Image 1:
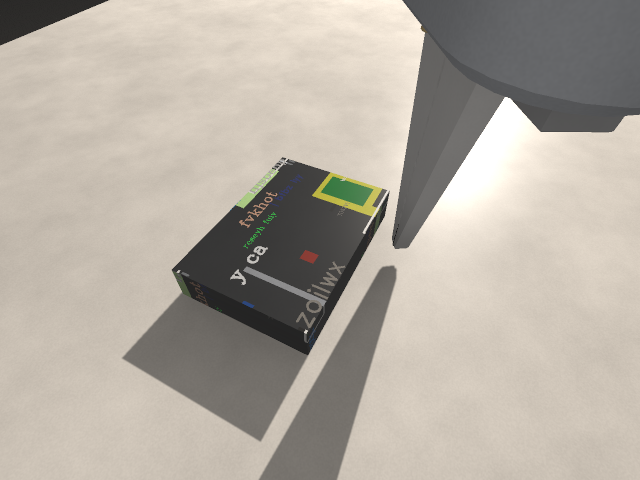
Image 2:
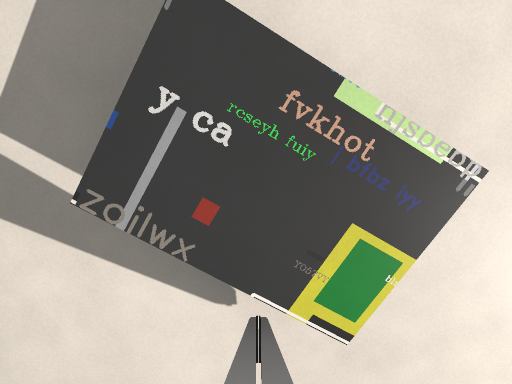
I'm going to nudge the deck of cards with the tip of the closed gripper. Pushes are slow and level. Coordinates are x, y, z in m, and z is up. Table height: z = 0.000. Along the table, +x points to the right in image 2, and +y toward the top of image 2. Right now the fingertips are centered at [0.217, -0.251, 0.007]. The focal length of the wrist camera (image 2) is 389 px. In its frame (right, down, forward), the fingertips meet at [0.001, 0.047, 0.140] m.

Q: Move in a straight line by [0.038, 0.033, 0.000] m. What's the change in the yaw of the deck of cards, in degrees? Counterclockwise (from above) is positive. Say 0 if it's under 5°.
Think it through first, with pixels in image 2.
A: The push goes from [258, 323] to [372, 240].
In image 2, it goes mostly right.
The center of mass is at [274, 177].
The push's line passes below the center of mass.
Pushing right, below the center of mass, turns it counterclockwise.
Answer: 31
